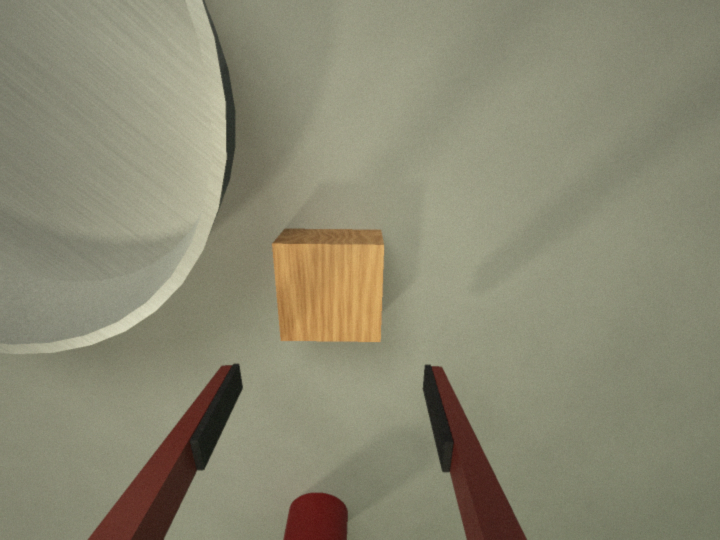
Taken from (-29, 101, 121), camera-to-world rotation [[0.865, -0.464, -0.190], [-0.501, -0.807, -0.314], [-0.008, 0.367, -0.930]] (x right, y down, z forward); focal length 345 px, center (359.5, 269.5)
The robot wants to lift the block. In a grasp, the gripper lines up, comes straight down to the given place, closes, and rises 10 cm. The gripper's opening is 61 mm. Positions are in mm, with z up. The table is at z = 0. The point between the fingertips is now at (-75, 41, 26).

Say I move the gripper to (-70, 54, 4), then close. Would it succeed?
Yes.

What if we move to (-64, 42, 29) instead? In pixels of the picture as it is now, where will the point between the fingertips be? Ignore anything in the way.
(359, 365)

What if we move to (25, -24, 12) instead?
(648, 365)
